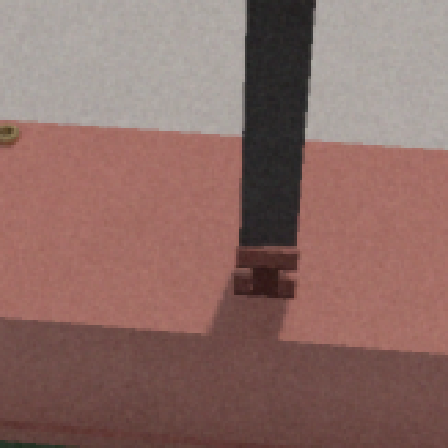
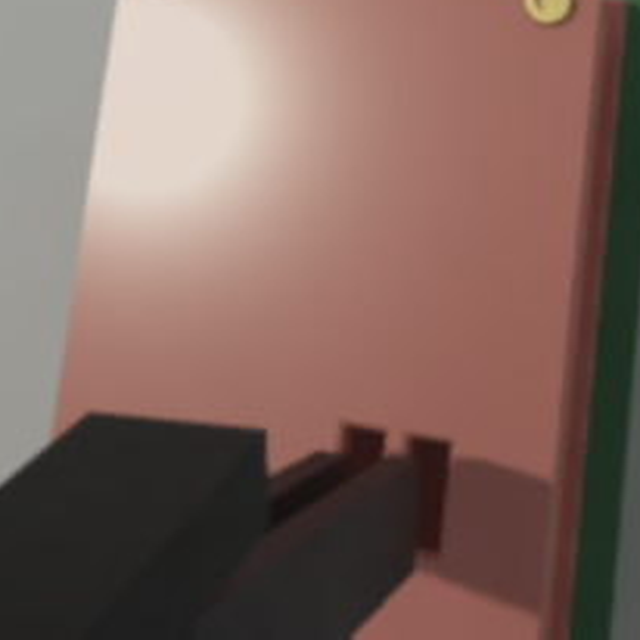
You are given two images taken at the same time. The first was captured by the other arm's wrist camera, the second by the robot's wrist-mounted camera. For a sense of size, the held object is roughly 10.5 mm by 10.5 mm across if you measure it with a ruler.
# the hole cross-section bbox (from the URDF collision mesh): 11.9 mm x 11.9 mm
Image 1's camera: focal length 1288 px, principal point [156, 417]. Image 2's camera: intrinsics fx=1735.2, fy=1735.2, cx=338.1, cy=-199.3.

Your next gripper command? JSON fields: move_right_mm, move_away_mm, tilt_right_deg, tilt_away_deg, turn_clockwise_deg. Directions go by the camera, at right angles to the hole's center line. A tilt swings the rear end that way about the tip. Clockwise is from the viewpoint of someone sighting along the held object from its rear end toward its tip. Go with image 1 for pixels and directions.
{"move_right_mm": 0.0, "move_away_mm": 0.0, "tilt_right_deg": 0, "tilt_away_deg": 0, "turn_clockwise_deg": 5}
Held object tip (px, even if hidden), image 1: [267, 228]
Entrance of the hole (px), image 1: [265, 272]
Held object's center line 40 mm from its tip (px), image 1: [277, 53]
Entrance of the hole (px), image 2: [389, 492]
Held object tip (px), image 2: [366, 509]
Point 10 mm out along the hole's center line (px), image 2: [370, 506]
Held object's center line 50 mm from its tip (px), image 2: [224, 615]
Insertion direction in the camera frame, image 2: [0.22, 0.23, 0.95]
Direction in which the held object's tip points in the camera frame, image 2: [0.22, 0.23, 0.95]
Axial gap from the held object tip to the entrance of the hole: 11.8 mm
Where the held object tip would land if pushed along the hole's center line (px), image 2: [389, 492]
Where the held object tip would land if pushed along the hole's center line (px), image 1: [265, 272]
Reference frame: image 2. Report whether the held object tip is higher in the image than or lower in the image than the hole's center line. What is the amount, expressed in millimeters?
0.0 mm
